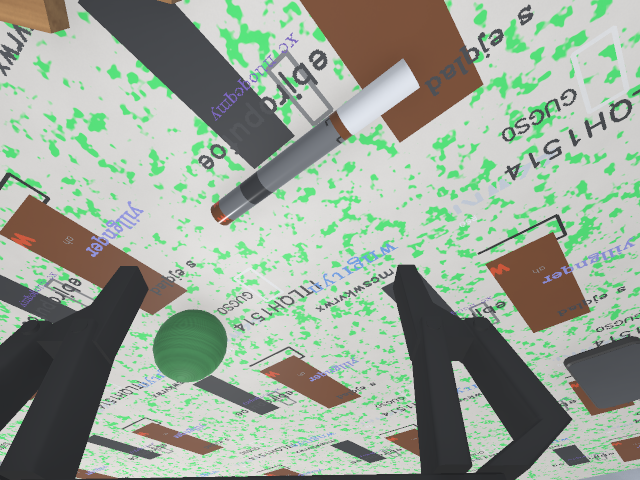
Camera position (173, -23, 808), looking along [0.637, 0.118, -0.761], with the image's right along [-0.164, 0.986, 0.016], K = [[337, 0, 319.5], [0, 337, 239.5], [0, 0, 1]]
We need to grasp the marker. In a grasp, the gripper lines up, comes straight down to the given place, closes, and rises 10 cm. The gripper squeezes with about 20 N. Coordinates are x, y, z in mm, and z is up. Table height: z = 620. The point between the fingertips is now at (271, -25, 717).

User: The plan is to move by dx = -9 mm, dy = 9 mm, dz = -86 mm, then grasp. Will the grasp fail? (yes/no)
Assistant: yes

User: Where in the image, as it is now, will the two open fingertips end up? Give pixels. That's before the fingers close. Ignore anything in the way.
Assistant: (215, 158) and (388, 158)

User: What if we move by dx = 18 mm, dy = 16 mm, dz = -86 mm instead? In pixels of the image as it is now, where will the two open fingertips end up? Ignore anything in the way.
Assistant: (228, 198) and (385, 198)

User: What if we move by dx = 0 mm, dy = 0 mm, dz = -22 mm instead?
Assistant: (163, 240) and (385, 240)
